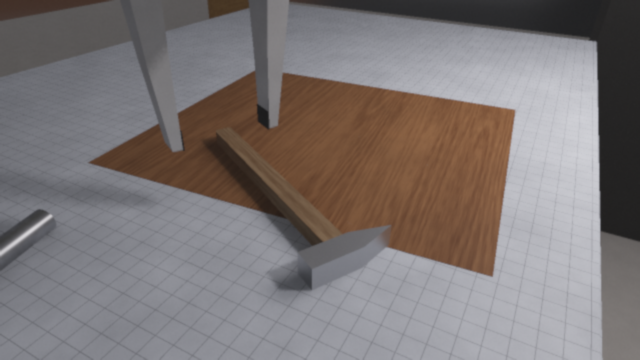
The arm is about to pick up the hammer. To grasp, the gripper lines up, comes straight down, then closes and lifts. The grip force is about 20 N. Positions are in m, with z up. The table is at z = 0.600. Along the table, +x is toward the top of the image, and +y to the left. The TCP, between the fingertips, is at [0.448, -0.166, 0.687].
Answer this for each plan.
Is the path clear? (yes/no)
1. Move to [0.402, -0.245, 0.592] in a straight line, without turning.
no
